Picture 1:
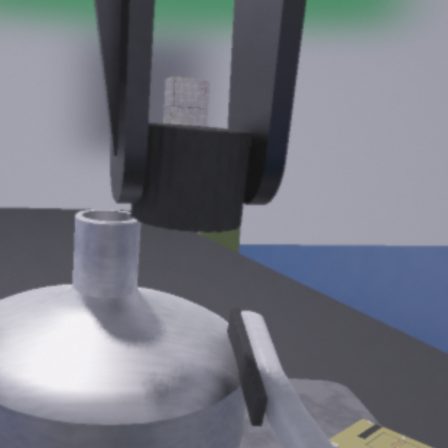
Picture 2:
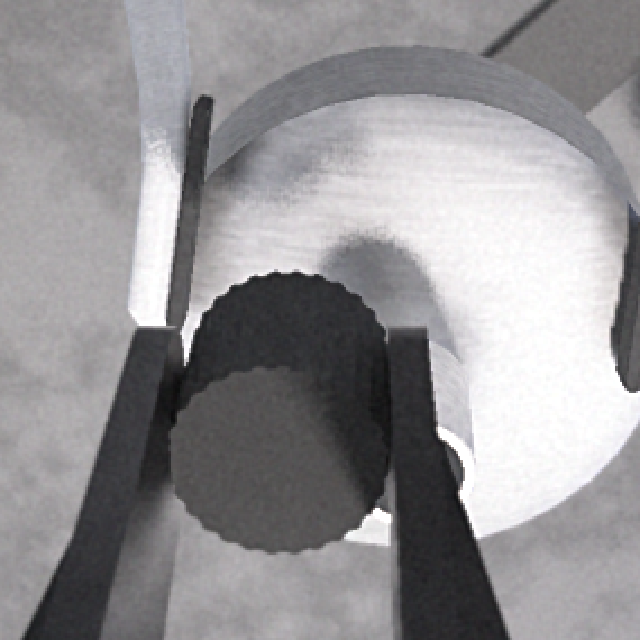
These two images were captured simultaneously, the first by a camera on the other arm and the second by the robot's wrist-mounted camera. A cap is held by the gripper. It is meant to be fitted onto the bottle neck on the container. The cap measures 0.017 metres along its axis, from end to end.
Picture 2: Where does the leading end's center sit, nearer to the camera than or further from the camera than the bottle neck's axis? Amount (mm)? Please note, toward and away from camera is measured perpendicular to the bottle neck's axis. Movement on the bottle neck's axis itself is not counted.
nearer, 16 mm
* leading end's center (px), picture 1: (185, 219)
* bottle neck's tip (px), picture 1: (108, 215)
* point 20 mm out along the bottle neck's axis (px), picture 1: (113, 118)
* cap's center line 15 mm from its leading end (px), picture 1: (193, 136)
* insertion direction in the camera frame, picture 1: [-0.06, 0.98, 0.18]
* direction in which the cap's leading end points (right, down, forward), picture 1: [-0.07, 0.98, 0.18]
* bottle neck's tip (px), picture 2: (411, 475)
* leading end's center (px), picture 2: (291, 359)
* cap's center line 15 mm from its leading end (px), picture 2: (278, 452)
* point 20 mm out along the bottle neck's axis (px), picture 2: (415, 611)
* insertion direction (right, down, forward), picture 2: [0.02, -0.33, 0.94]
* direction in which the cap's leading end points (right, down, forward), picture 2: [0.04, -0.33, 0.94]
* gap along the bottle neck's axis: 3 mm
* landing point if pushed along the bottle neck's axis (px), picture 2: (292, 341)
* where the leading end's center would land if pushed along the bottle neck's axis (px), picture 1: (184, 235)

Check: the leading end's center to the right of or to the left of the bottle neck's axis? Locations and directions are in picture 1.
right

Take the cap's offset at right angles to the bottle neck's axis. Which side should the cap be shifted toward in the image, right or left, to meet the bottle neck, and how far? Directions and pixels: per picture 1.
Left, 15 mm
